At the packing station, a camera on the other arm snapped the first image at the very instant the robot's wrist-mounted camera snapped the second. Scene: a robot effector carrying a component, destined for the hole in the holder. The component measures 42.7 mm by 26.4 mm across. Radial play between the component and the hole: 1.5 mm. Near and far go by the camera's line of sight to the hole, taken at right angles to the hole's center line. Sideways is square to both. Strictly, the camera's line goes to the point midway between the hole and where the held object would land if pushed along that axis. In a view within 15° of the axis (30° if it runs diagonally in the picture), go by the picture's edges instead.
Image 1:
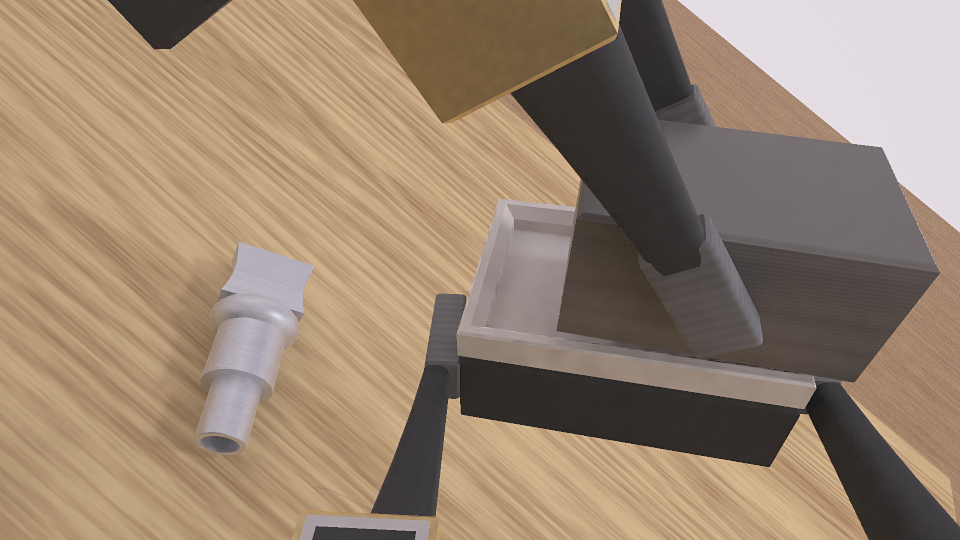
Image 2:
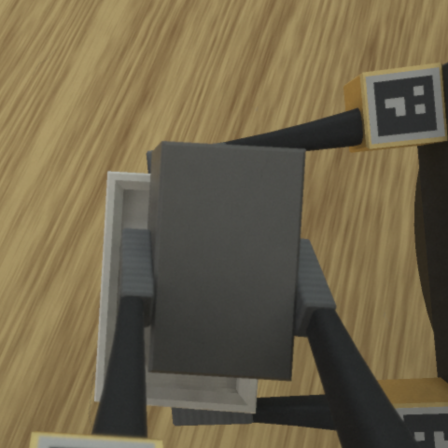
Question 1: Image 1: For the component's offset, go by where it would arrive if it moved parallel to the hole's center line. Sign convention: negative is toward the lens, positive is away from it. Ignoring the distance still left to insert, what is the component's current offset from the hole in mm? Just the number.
-2.4
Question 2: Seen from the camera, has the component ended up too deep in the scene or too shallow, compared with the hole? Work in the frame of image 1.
Too shallow
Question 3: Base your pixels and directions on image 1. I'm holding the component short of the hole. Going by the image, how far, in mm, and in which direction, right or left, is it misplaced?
10.7 mm, right
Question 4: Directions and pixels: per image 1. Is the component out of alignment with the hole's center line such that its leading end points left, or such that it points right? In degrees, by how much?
3 degrees left
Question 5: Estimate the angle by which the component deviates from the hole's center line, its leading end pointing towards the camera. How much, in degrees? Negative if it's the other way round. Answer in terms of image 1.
-1
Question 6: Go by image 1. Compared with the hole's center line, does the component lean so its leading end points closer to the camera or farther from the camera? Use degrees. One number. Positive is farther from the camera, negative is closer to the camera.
1
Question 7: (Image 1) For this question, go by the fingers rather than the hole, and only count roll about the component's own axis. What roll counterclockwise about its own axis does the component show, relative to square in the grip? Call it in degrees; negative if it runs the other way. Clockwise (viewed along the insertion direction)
0
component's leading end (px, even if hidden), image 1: [695, 295]
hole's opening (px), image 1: [631, 276]
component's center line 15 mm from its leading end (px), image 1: [723, 225]
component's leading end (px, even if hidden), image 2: [204, 250]
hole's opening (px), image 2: [182, 293]
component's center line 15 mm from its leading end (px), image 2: [218, 257]
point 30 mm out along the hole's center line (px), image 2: [199, 326]
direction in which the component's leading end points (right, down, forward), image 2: [0.01, -0.01, 1.00]
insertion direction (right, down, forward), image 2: [0.05, -0.05, 1.00]
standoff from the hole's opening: 1.4 mm
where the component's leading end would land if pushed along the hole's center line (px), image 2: [204, 250]
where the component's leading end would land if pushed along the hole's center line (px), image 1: [693, 301]
